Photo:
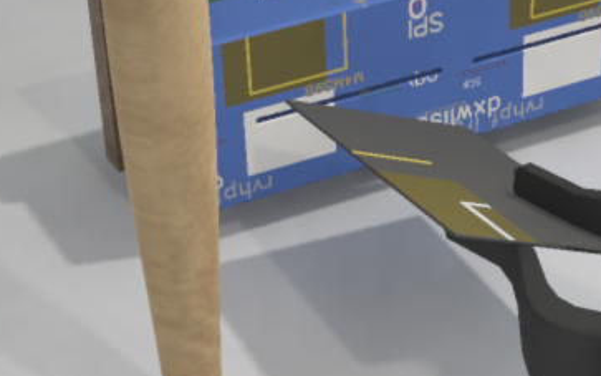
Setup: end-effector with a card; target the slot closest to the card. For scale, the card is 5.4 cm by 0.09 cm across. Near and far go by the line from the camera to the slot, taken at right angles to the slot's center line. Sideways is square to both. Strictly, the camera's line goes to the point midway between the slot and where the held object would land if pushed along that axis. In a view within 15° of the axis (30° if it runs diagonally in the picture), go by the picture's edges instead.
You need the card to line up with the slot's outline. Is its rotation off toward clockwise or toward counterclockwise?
It's off toward clockwise.

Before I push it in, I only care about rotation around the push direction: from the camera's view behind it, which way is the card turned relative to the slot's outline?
Clockwise

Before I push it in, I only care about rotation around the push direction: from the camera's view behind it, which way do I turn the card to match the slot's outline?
Counterclockwise

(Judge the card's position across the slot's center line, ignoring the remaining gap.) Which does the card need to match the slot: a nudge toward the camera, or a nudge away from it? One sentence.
It needs a nudge away from the camera.

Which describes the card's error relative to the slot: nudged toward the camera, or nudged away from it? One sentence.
It's nudged toward the camera.

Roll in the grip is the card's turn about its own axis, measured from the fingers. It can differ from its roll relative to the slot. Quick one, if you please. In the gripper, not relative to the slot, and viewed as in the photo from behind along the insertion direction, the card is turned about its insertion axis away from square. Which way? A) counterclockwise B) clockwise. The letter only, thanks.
B

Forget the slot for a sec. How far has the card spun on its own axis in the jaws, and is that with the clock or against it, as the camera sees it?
24.0 degrees with the clock

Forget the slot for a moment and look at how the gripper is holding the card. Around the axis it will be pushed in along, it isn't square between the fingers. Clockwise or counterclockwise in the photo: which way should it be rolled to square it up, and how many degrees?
counterclockwise, 24.0 degrees

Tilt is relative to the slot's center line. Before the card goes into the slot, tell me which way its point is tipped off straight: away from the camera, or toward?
Away

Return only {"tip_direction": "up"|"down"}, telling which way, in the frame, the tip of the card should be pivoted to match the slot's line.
{"tip_direction": "up"}

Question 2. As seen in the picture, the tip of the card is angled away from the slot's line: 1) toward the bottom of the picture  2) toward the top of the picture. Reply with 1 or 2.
1

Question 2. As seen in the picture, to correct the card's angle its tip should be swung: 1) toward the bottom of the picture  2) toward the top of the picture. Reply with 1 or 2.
2
